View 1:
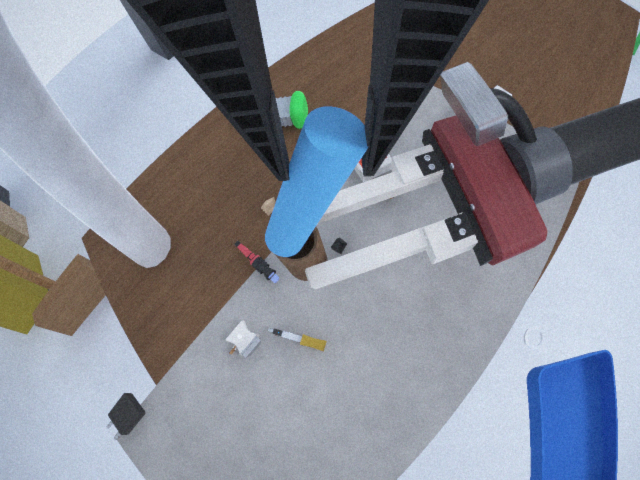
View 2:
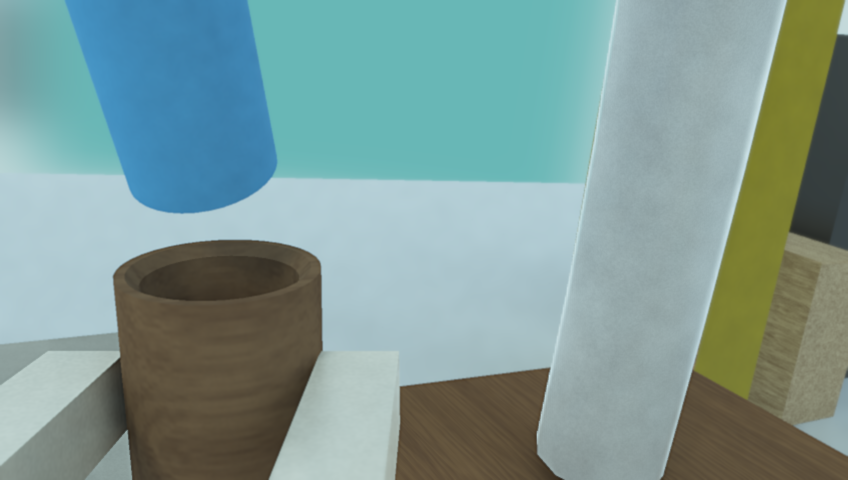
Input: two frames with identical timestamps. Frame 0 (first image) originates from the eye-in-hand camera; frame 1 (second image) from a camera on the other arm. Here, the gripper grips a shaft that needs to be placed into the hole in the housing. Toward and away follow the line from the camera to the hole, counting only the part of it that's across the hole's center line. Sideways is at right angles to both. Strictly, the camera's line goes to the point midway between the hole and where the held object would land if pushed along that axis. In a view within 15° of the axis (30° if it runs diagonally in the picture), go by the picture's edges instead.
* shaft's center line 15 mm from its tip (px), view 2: (182, 88)

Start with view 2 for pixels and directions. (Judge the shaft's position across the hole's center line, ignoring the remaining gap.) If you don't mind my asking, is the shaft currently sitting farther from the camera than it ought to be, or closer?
farther

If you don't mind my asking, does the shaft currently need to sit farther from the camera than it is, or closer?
closer
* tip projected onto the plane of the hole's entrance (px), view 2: (209, 258)
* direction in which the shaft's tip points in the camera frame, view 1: [-0.28, 0.36, 0.89]
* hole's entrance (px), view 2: (220, 268)

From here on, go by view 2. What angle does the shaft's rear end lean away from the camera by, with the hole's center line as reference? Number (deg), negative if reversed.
-21

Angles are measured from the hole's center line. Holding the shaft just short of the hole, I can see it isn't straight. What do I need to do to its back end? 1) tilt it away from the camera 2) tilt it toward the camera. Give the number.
1
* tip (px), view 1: (284, 238)
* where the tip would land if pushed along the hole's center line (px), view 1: (289, 246)
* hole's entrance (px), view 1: (295, 239)

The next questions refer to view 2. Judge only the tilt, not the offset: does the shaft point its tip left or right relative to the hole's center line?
right

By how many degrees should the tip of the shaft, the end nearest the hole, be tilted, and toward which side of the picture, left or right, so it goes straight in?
9° to the left
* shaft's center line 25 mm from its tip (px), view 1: (292, 221)
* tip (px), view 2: (204, 169)
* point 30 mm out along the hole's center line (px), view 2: (210, 85)
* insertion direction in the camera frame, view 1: [0.11, 0.32, 0.94]

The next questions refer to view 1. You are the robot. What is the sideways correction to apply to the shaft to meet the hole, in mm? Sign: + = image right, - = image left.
+5.4 mm

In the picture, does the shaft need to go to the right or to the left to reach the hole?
It needs to go to the right.

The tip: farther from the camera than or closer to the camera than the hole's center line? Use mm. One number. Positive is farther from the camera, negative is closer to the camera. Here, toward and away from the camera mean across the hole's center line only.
-1.8

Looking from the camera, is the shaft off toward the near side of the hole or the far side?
Near side
